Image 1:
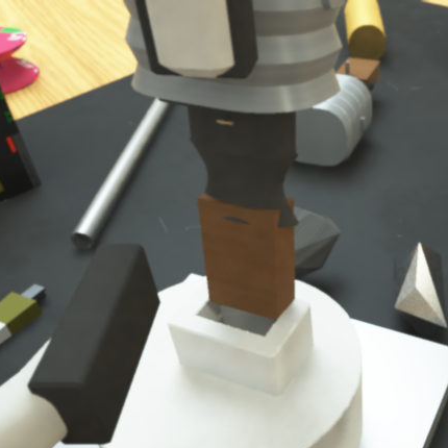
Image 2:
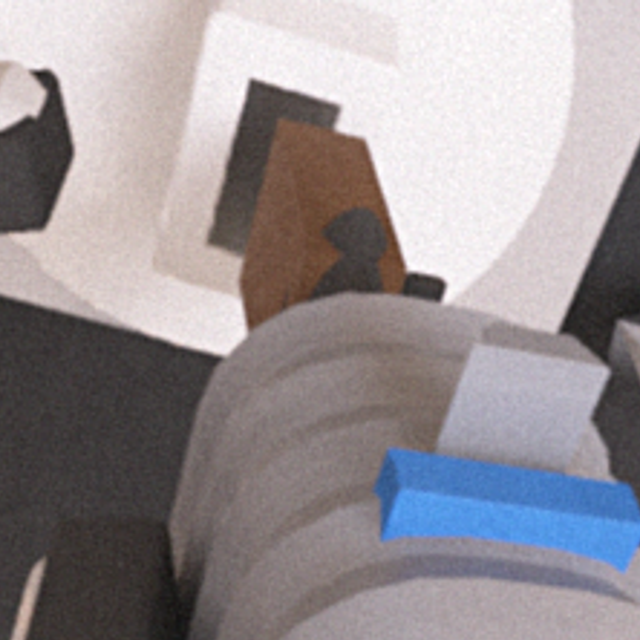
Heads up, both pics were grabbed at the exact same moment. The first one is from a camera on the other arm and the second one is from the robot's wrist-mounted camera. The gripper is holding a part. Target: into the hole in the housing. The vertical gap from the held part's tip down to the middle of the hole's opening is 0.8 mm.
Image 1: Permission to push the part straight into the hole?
No. Tilt the part's rear end 5 degrees left and 8 degrees closer to the camera, pivoting on its leading end. Shift the part 3.0 mm left and 1.5 mm closer to the camera. Then slide it straight in.

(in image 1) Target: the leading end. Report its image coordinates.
(252, 301)

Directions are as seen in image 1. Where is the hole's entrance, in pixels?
(239, 312)

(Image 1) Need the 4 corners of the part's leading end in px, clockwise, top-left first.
(211, 302), (230, 285), (293, 301), (276, 320)

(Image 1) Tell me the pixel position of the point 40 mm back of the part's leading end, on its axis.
(240, 106)

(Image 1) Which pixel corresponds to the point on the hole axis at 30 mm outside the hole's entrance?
(214, 185)

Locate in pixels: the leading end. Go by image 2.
(299, 207)

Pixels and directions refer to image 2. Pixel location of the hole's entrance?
(271, 178)

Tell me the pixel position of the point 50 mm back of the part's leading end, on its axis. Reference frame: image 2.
(384, 566)

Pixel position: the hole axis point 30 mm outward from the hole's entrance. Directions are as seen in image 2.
(246, 352)

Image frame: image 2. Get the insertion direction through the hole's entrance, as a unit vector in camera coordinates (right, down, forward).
[-0.01, -0.68, 0.73]

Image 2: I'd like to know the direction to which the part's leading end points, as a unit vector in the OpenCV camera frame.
[-0.17, -0.70, 0.69]

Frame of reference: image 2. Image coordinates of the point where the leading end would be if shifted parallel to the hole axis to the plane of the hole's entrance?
(299, 203)

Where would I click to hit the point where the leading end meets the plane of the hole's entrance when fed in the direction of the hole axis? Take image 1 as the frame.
(253, 304)

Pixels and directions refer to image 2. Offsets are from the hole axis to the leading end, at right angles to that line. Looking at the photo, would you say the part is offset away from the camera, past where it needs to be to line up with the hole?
Yes

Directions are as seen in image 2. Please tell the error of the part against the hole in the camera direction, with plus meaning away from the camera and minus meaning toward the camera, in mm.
+1.9 mm

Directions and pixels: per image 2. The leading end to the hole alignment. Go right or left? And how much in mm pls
Left, 2.8 mm

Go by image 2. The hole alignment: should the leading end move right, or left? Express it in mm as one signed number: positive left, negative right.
2.8
